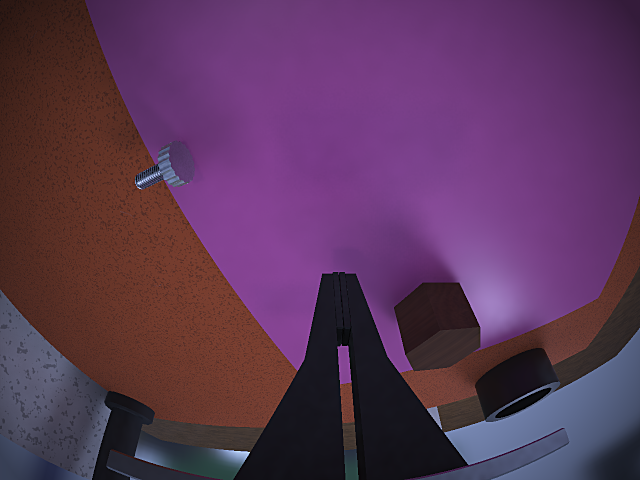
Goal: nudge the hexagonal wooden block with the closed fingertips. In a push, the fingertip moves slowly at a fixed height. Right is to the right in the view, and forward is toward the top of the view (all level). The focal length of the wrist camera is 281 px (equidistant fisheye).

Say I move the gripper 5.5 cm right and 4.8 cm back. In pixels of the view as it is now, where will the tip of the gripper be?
(429, 338)

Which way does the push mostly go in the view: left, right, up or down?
right

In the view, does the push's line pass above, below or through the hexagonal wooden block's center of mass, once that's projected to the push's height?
Through it

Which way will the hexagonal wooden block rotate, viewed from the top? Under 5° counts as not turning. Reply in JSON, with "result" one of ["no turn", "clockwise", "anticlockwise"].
{"result": "no turn"}
